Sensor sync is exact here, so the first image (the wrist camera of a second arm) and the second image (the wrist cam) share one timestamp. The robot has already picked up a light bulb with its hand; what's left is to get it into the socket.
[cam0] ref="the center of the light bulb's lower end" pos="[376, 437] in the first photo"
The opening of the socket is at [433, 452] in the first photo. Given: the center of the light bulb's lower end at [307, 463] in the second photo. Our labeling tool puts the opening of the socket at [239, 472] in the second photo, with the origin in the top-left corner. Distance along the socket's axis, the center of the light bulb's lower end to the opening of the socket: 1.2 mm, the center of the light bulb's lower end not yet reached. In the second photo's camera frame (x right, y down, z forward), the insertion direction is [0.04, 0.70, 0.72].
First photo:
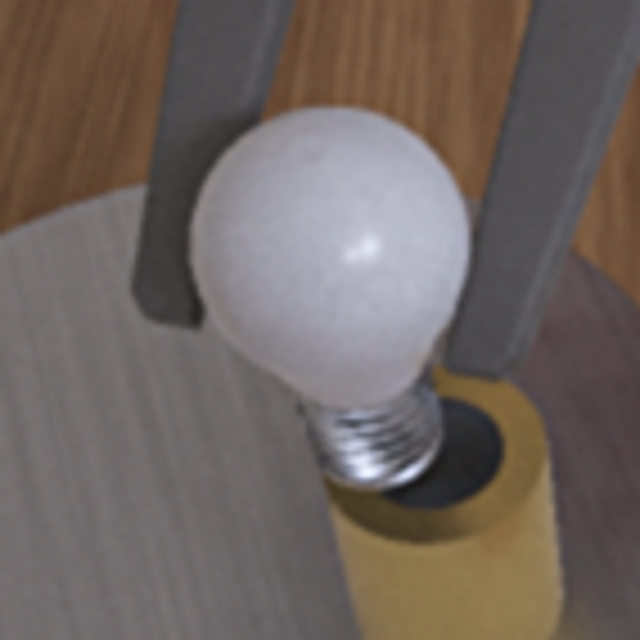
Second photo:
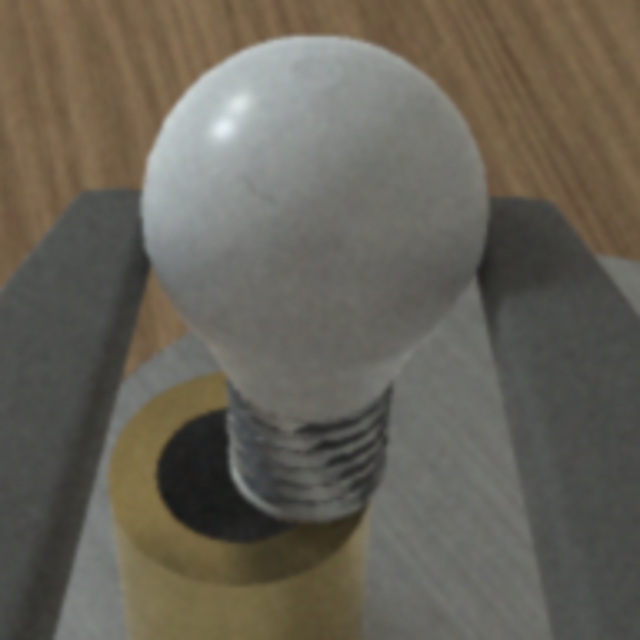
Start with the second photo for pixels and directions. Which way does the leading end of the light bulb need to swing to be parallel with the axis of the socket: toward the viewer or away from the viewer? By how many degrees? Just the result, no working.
2° away

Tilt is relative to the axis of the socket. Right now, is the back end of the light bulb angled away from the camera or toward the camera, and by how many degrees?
Away from the camera, 2 degrees

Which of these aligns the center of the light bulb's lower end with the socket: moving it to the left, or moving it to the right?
left

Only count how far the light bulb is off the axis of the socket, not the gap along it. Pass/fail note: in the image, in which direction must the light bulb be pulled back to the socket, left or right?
Left
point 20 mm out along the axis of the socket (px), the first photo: [411, 323]
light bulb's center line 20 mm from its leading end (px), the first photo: [347, 313]
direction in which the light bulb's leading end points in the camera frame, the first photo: [0.07, 0.63, 0.77]
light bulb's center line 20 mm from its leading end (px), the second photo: [311, 302]
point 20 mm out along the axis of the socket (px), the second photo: [235, 320]
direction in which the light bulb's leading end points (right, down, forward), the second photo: [0.03, 0.72, 0.69]
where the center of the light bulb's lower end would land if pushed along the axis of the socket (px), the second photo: [307, 471]
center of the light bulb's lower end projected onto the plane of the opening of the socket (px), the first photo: [378, 444]
